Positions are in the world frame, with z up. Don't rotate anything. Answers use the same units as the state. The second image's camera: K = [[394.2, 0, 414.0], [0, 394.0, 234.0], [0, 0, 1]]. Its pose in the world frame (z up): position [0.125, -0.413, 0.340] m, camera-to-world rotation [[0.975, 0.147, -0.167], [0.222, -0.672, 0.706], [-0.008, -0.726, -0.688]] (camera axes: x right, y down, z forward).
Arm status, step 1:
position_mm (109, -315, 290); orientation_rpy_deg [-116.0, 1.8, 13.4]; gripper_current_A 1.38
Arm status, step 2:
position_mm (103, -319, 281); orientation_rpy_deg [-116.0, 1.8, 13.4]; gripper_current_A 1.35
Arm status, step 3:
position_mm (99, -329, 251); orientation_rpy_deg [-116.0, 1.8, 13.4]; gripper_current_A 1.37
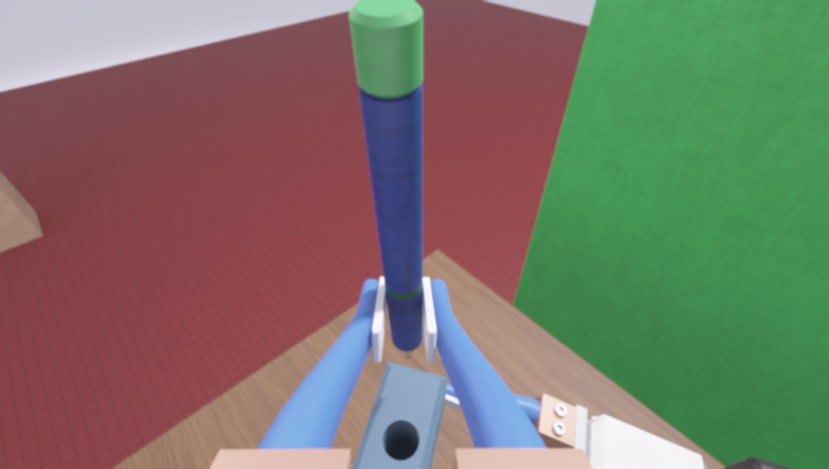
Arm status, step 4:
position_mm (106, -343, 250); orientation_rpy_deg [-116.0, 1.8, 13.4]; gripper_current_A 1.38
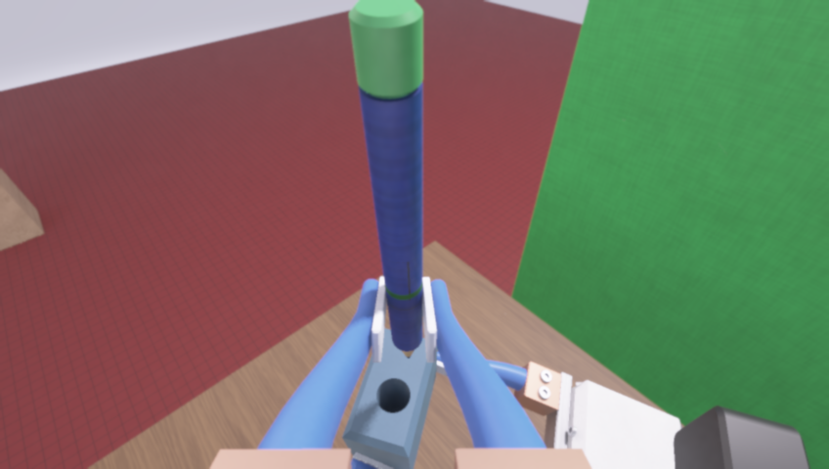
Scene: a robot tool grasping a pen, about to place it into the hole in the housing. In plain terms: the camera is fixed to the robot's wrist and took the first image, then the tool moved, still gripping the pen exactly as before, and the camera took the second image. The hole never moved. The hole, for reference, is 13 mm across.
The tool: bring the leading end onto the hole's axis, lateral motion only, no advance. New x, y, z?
(102, -352, 249)
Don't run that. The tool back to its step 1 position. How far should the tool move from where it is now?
(3, 28, 40)
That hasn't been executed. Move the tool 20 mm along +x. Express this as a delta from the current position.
(20, 0, 0)
